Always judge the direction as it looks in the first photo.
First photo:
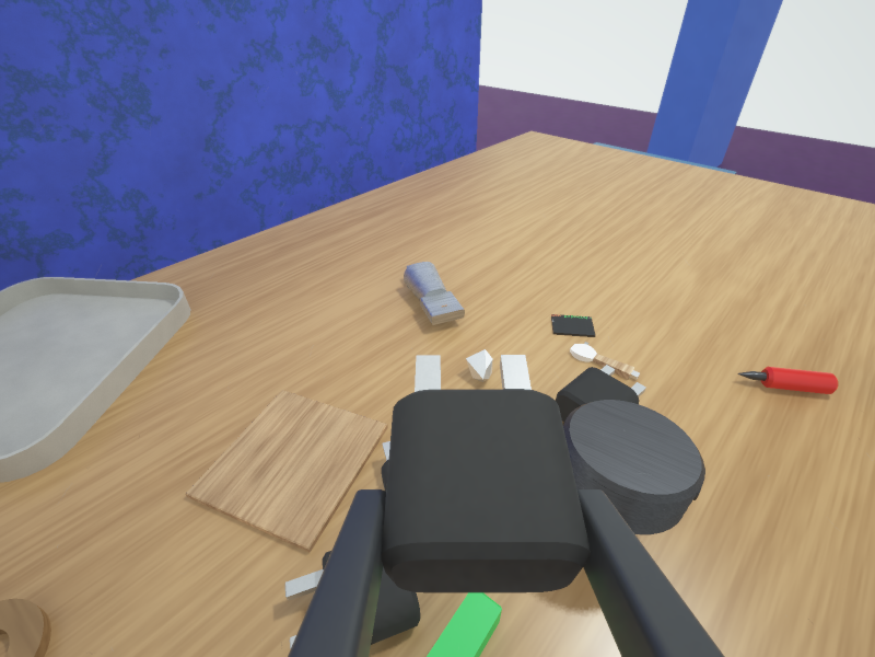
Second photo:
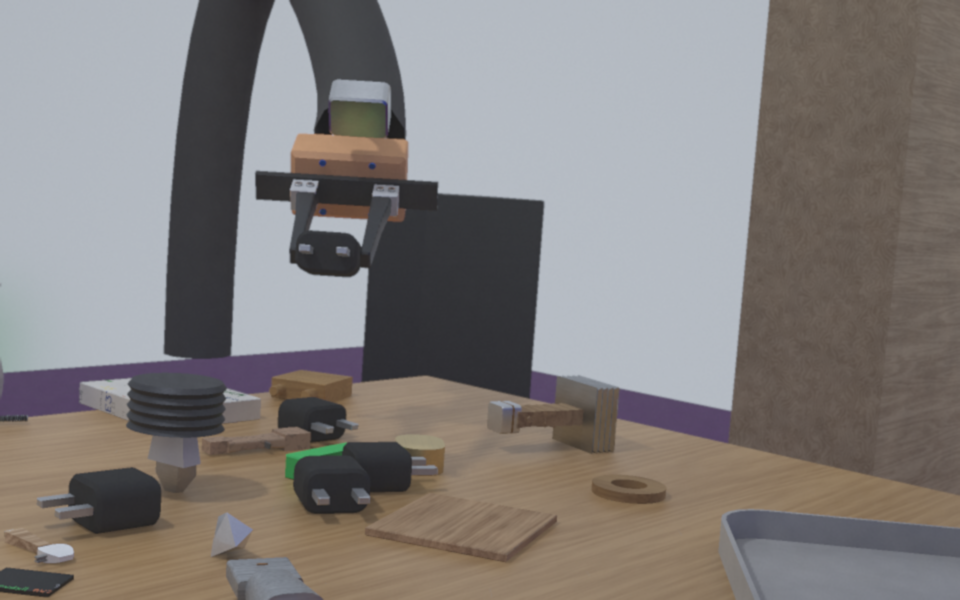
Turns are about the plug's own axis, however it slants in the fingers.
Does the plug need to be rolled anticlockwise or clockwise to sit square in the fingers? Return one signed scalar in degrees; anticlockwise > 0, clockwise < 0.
-1
